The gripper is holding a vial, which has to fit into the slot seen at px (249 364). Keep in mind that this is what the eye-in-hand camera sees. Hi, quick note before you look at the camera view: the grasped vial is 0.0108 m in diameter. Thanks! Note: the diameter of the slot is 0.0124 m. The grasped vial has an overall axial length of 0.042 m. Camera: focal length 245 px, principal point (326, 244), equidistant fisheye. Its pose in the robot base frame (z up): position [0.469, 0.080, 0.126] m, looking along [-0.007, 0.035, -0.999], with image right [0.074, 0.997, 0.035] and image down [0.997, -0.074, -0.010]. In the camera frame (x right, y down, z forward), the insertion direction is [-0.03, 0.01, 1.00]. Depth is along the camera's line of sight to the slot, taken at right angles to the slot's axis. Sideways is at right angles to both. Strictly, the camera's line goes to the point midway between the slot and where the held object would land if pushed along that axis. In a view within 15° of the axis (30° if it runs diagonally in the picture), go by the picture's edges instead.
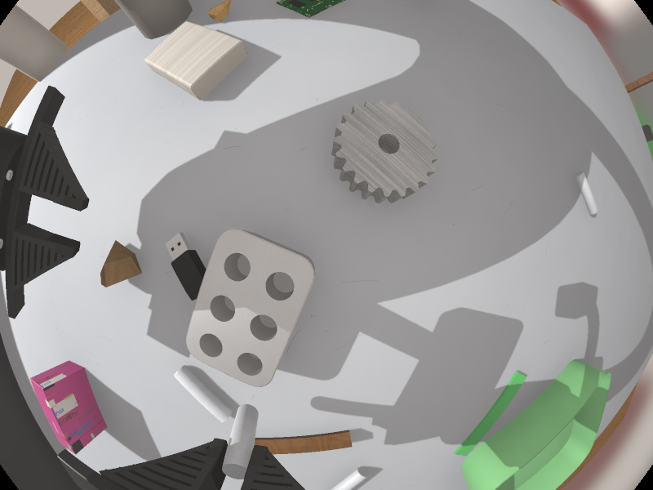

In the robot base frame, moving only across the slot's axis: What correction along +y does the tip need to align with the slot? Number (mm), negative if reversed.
6.0
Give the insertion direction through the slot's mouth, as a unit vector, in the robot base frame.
[0.00, 0.00, -1.00]
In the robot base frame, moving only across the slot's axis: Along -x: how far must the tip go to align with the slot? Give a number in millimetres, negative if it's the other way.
28.3
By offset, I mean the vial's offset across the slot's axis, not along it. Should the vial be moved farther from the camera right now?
No
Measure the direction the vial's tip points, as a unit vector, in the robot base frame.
[-0.01, -0.11, -0.99]
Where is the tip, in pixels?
(248, 411)
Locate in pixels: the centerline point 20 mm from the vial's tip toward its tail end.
(242, 436)
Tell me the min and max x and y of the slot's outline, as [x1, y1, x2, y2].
[237, 352, 262, 375]
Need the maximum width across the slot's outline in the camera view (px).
27
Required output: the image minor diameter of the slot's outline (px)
21
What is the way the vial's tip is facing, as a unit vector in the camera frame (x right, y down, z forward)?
[-0.15, 0.01, 0.99]
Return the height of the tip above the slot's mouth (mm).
0.7
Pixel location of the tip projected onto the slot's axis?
(249, 365)
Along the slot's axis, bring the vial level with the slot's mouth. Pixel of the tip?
(248, 410)
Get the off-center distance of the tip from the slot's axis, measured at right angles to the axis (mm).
28.9
